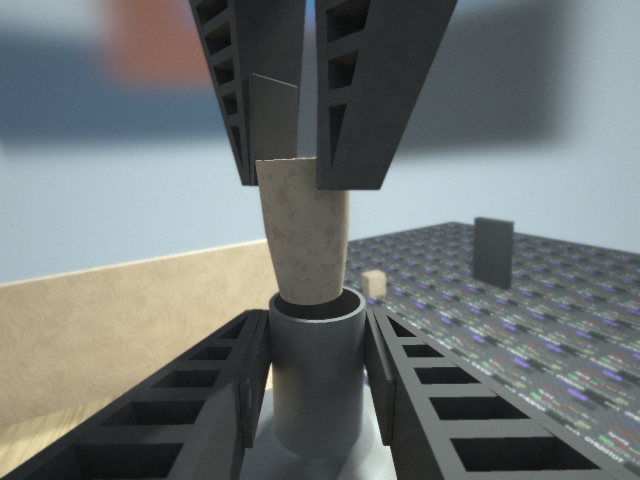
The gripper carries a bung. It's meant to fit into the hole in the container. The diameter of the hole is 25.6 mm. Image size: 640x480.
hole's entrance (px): x=317, y=300
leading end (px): x=311, y=290
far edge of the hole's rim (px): x=316, y=284
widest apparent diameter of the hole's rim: 86 px
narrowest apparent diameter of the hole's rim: 35 px
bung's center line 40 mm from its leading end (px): x=303, y=159
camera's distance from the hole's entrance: 9.6 cm
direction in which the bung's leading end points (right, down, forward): [0.05, 0.97, 0.25]
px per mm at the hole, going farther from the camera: 1.4
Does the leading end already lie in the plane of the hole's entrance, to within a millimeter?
yes
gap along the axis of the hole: 0.8 mm
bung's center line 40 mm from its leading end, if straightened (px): x=309, y=159
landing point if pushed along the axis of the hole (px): x=311, y=292
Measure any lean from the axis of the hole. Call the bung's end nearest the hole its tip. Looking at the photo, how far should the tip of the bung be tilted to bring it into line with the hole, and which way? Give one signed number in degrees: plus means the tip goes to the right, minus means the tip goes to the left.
-2°
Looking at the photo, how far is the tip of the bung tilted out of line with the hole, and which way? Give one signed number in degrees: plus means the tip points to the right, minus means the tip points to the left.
2°
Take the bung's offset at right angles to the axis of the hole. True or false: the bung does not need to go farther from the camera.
True
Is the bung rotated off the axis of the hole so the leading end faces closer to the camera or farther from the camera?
farther
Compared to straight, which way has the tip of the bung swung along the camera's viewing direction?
Away from the camera
